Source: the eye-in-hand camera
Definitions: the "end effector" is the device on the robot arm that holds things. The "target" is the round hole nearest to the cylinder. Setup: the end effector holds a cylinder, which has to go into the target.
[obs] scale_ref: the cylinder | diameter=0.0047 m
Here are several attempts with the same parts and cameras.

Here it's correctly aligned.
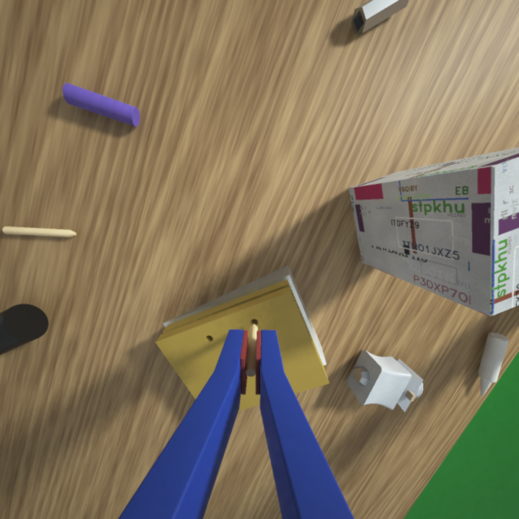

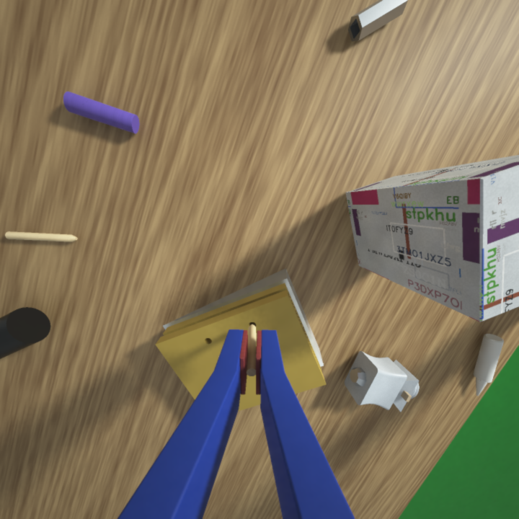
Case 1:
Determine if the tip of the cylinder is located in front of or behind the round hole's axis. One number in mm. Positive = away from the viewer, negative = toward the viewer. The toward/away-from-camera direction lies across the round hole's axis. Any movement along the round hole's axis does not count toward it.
-3
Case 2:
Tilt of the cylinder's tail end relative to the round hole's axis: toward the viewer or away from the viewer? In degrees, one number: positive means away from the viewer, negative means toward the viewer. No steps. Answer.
-1.3

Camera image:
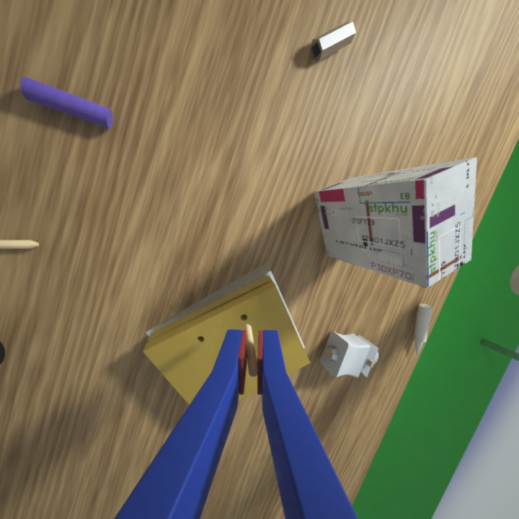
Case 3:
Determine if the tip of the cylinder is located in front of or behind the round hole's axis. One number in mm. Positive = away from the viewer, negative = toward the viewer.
-3

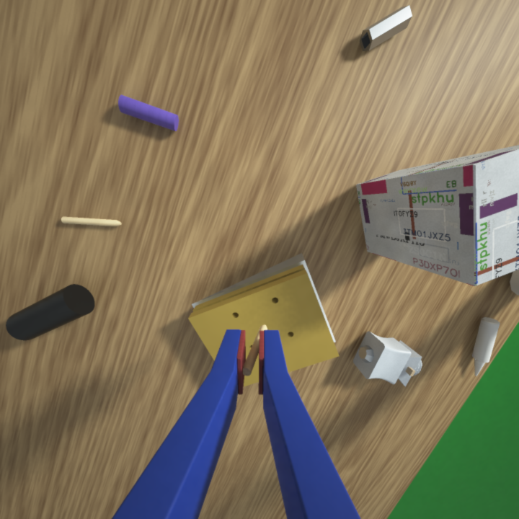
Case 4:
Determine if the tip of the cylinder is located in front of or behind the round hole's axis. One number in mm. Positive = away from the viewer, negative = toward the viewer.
+3
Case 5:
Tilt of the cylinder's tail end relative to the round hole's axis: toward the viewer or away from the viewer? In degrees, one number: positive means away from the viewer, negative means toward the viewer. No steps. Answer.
-0.9

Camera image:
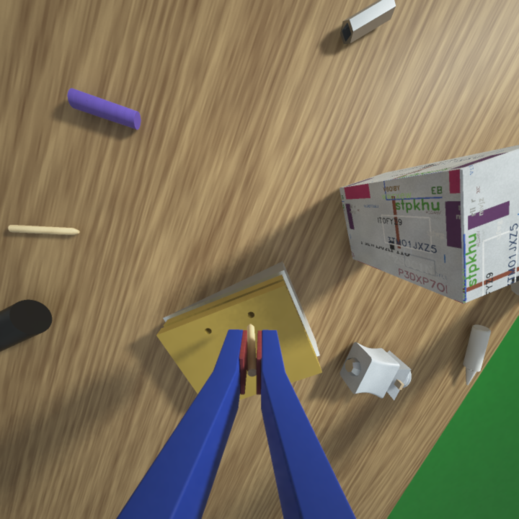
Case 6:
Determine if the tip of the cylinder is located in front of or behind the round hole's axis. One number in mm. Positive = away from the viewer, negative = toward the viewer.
0

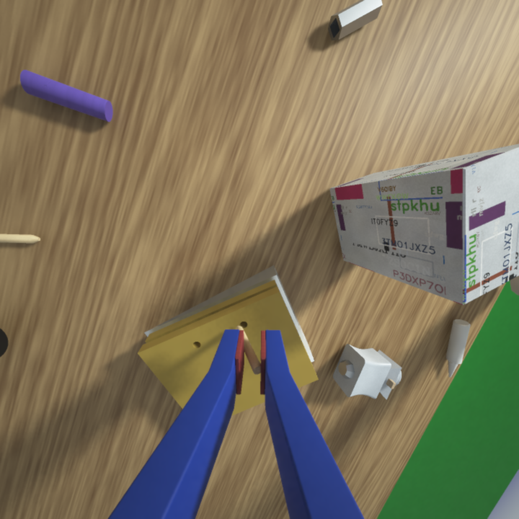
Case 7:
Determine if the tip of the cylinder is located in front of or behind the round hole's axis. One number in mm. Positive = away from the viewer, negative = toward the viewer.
0
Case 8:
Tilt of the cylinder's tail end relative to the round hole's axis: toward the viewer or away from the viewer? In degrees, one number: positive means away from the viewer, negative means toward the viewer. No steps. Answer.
-0.9

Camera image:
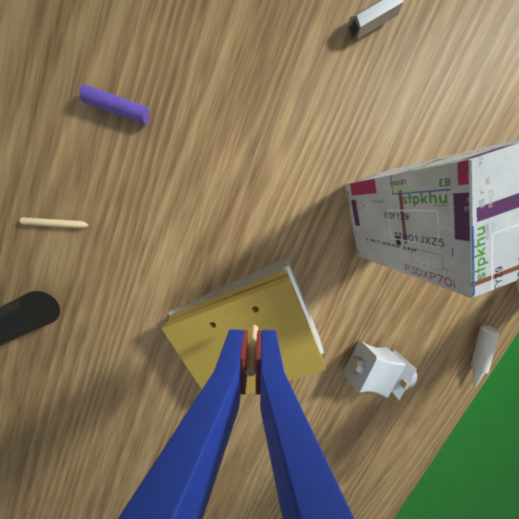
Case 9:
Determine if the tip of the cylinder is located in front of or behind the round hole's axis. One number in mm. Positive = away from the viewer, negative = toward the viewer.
+4
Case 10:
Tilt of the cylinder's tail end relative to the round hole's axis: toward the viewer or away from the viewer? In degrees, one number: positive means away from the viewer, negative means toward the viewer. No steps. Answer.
-0.7

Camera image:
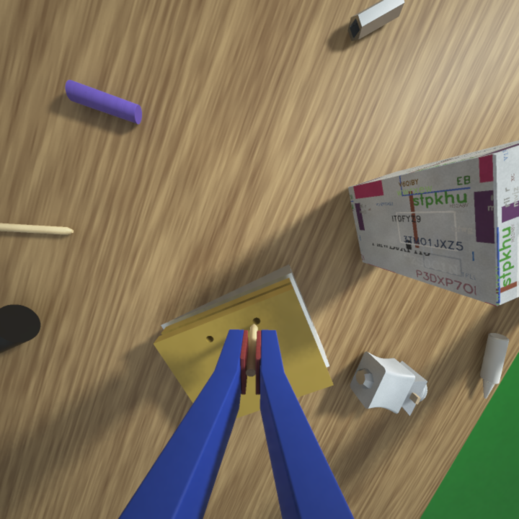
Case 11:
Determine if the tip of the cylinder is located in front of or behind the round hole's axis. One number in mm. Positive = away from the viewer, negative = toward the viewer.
+3
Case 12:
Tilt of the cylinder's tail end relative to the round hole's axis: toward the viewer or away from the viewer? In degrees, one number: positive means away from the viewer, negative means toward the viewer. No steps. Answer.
+2.6
